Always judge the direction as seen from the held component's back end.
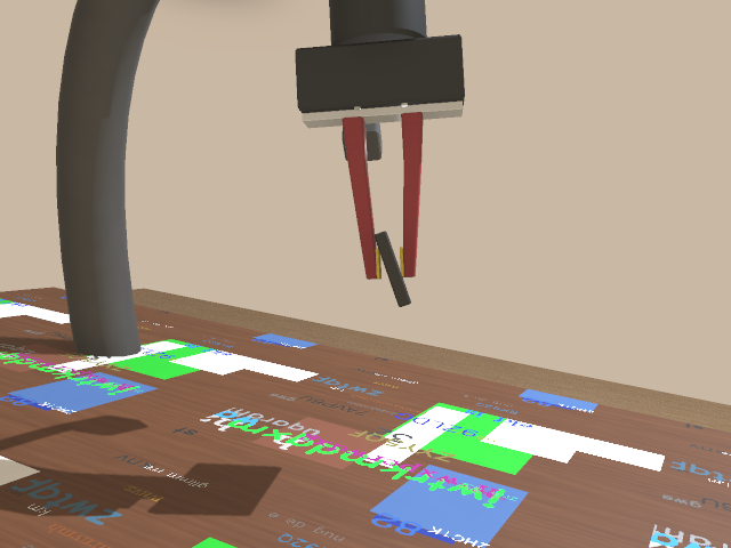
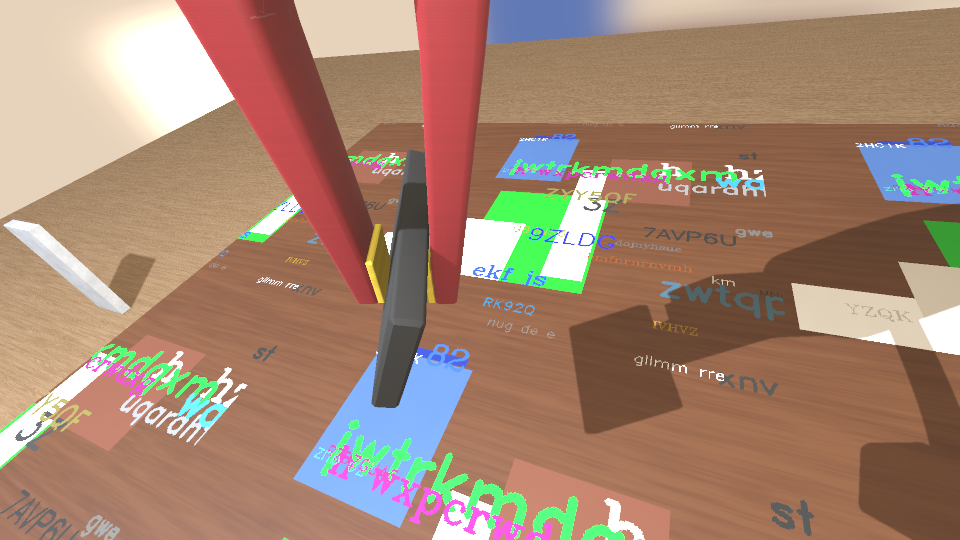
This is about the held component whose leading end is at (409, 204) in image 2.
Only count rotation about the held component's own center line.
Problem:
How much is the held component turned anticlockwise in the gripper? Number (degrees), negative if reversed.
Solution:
-16

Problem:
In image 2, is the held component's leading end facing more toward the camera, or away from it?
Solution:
away

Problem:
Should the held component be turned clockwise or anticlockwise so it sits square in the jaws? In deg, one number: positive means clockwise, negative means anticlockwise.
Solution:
-16
